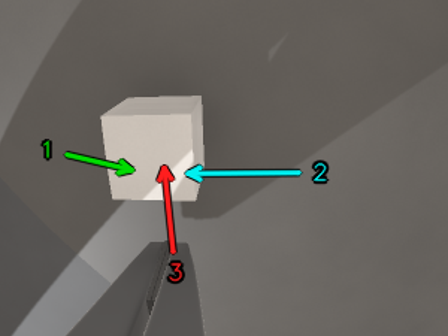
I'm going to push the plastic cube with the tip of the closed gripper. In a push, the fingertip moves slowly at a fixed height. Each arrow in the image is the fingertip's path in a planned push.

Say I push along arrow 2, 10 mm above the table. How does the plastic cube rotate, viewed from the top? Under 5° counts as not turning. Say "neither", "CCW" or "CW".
CW
